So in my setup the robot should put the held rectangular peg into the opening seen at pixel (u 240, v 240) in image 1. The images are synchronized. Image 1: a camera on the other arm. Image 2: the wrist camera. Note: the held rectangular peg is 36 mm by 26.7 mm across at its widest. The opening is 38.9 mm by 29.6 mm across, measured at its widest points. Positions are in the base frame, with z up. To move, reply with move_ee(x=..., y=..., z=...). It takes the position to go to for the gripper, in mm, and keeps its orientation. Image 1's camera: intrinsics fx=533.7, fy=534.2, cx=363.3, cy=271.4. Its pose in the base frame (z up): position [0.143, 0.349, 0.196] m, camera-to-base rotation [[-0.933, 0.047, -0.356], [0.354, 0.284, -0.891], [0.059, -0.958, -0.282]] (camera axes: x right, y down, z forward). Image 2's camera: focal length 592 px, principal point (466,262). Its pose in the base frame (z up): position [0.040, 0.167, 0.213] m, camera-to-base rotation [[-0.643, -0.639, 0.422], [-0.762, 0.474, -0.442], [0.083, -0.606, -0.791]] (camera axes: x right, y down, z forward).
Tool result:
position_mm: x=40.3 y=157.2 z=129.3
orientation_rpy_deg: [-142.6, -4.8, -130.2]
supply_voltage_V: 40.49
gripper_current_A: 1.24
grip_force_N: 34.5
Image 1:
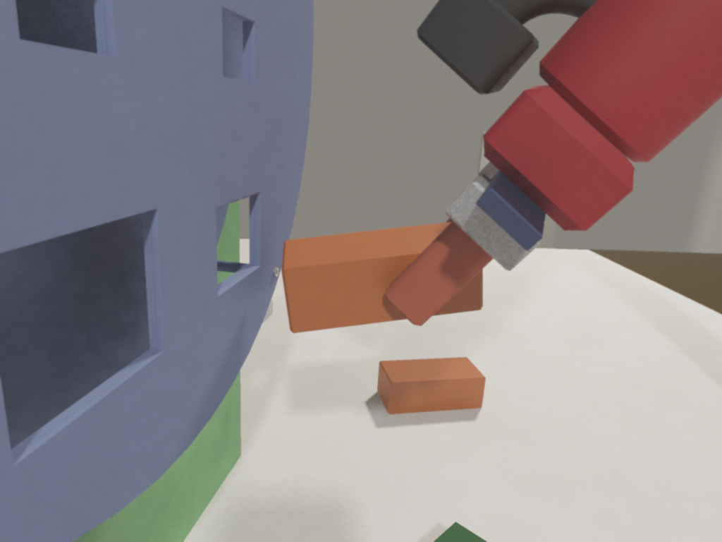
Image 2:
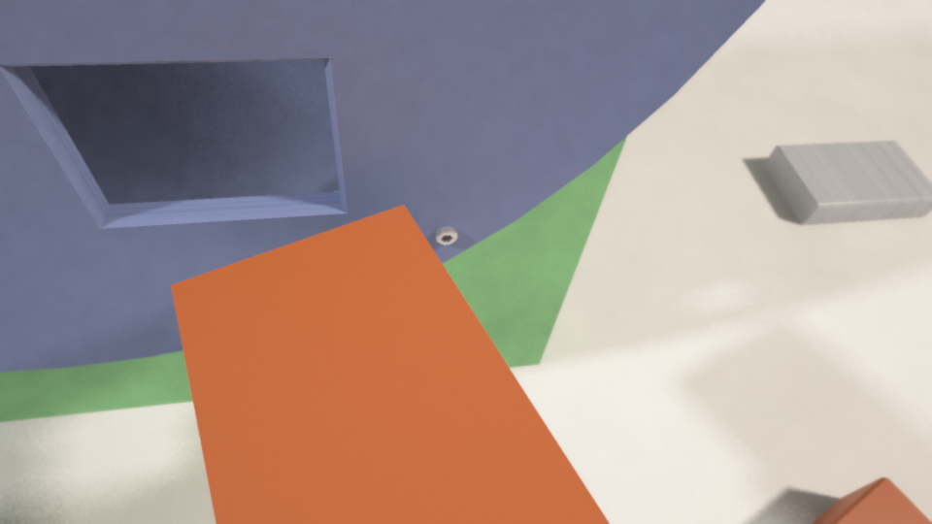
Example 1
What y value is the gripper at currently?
157.2
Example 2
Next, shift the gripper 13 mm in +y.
move_ee(x=40.3, y=170.2, z=129.3)
